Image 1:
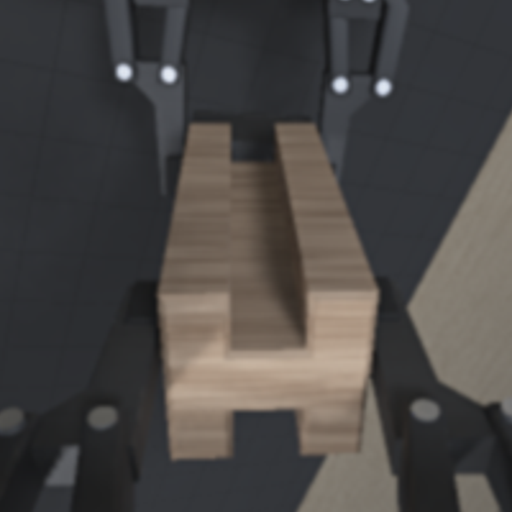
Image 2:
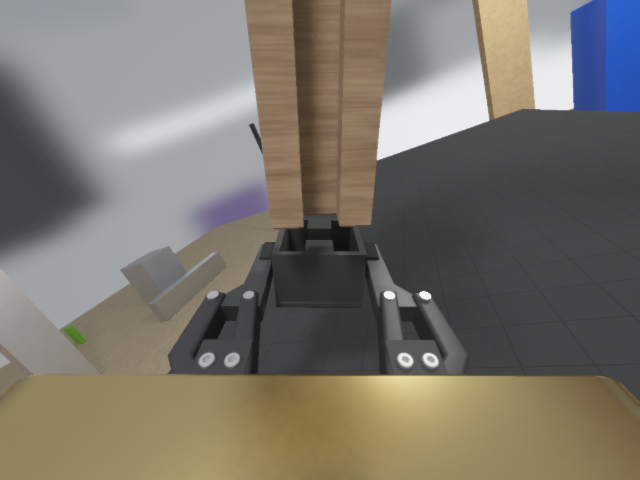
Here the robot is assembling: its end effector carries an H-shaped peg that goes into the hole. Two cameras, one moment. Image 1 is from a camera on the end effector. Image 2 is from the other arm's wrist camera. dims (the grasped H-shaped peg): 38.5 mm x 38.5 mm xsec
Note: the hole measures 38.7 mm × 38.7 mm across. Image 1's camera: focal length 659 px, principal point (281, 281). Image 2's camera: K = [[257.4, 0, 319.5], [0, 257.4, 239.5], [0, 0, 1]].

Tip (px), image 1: (252, 181)
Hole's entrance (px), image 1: (250, 201)
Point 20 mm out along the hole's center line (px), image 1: (250, 226)
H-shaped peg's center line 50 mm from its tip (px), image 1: (258, 251)
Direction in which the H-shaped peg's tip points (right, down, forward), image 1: [-0.07, -0.49, 0.87]
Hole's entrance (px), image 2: (319, 233)
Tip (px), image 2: (319, 209)
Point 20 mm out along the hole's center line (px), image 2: (319, 198)
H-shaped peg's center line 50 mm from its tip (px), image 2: (317, 80)
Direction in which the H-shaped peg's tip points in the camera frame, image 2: [0.01, 0.87, 0.50]
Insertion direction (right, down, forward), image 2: [0.00, 0.89, 0.46]
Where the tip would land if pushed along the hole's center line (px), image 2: (319, 248)
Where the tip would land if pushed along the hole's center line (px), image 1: (252, 158)

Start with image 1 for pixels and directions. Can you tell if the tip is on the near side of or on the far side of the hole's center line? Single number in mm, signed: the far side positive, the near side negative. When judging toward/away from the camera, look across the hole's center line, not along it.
-16.4

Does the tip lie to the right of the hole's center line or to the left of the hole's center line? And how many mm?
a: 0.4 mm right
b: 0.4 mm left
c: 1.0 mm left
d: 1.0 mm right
d

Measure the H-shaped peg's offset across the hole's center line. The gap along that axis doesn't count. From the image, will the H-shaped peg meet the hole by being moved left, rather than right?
Yes

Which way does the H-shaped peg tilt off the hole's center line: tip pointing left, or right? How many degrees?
Left, 1°

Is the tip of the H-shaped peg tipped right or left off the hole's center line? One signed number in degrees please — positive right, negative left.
-1

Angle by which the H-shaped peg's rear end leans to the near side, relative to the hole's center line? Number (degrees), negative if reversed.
2
